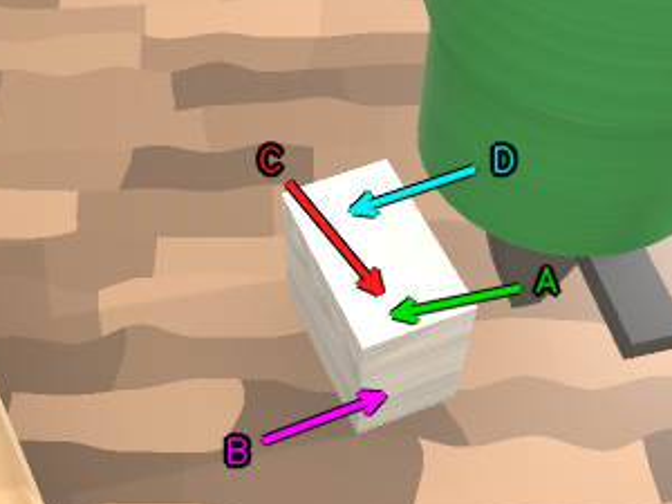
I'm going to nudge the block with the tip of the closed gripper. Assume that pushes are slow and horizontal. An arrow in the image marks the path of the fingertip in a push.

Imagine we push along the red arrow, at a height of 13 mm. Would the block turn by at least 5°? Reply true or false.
true
